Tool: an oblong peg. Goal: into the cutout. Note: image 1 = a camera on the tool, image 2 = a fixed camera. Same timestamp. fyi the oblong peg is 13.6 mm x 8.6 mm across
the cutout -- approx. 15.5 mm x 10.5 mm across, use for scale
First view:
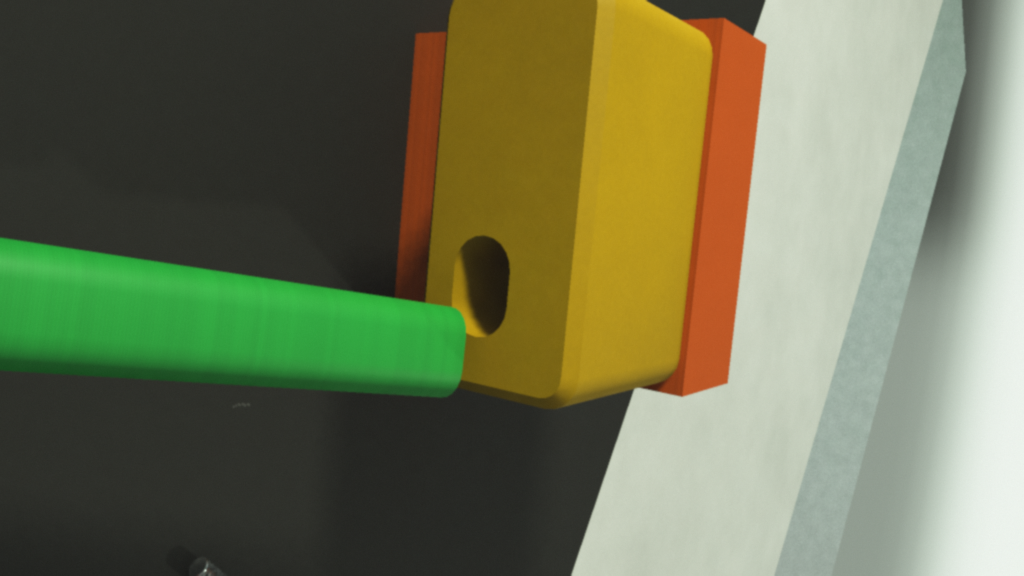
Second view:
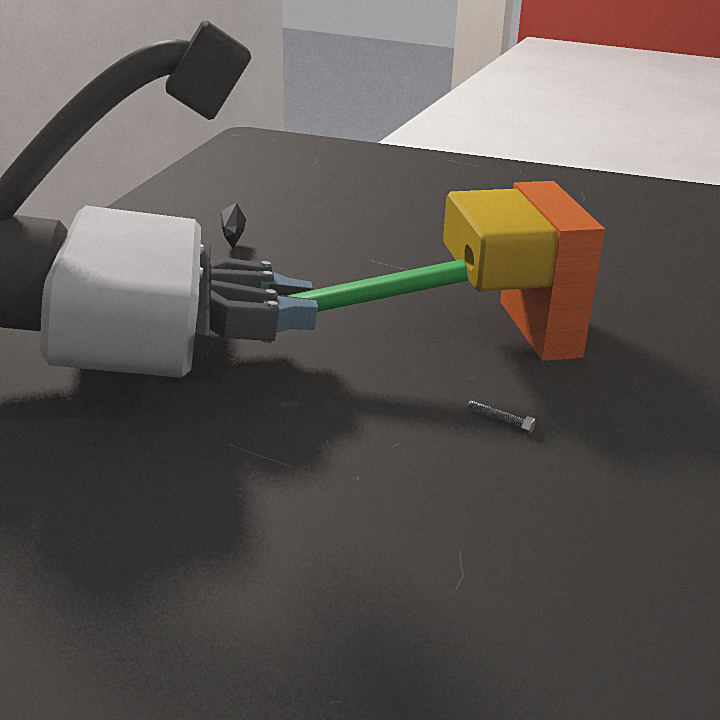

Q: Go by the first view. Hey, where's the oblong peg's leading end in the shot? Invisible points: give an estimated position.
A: [447, 352]
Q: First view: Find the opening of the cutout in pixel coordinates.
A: [480, 286]
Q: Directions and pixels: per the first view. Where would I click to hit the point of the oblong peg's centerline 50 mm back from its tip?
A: [100, 314]
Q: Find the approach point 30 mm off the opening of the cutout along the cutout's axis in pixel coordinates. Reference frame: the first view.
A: [334, 291]
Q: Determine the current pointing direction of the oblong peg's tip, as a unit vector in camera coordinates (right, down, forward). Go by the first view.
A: [0.72, 0.13, 0.68]
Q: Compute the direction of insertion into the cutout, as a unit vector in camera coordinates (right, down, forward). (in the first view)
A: [0.57, -0.02, 0.82]
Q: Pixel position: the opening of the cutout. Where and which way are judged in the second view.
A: [469, 257]
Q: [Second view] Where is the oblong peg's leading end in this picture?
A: [465, 269]
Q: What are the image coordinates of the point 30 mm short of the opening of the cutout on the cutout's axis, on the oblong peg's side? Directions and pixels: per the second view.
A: [408, 260]
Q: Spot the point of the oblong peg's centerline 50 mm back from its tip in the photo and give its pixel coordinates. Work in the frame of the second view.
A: [361, 291]
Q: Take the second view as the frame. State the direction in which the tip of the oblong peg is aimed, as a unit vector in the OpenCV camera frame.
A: [0.98, -0.20, -0.04]
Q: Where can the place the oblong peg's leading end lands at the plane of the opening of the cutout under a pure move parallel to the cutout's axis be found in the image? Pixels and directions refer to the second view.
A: [474, 269]
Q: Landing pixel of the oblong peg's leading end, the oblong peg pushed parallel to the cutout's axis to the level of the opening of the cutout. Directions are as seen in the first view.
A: [465, 349]
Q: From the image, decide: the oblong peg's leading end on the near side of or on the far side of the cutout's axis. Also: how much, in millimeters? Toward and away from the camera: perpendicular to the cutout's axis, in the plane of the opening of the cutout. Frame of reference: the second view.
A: Near side, 8.3 mm
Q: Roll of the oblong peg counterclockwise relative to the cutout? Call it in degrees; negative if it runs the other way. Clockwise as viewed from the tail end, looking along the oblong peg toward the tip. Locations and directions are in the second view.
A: 6
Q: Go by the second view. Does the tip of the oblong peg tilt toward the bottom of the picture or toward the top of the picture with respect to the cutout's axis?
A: Up
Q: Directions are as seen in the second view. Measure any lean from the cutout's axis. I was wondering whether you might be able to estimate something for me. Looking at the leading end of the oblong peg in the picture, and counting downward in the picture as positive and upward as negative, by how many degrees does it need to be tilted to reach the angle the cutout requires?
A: +8°
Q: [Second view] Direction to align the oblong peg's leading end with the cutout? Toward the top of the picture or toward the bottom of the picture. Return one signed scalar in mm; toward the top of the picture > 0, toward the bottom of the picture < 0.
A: 5.9
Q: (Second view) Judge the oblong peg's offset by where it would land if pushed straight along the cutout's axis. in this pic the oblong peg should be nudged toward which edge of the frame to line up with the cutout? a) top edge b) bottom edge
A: a
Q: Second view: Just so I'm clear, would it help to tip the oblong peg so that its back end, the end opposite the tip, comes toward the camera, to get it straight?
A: Yes
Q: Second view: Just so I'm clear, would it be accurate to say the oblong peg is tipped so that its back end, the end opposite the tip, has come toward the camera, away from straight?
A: No
